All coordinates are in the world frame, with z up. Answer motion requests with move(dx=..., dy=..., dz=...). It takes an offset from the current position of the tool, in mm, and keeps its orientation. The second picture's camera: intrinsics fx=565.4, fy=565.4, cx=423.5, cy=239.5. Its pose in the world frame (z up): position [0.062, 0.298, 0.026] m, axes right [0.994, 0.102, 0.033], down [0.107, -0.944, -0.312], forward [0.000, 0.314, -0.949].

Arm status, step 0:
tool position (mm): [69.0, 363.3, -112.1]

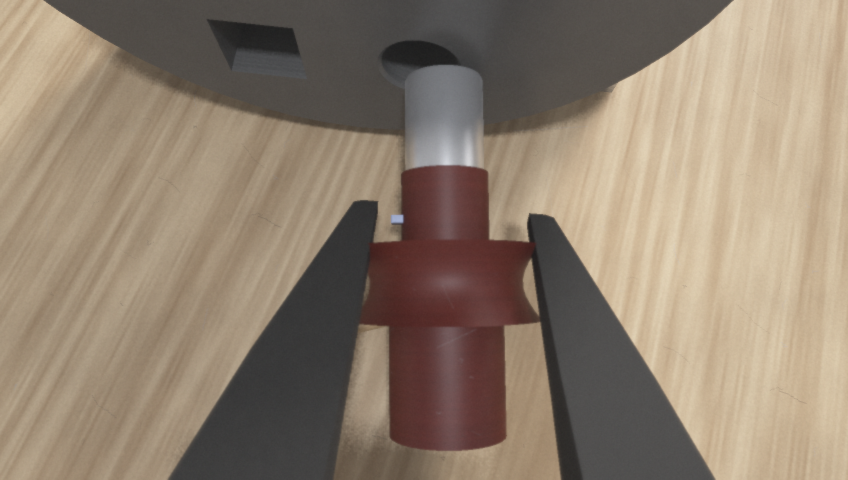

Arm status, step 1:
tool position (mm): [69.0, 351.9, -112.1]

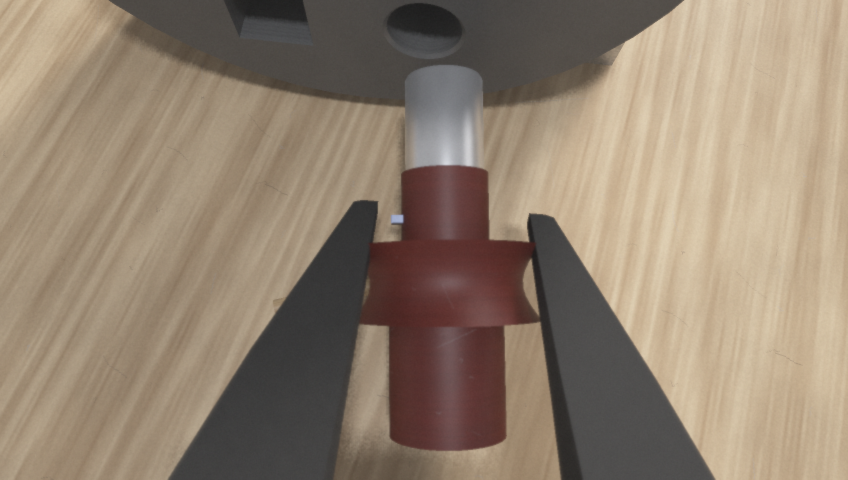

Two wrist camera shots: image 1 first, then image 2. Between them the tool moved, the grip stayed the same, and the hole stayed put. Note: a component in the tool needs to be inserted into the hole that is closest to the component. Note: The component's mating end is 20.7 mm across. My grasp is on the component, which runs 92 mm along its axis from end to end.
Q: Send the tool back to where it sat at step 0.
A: move(dx=0.0, dy=11.4, dz=0.0)
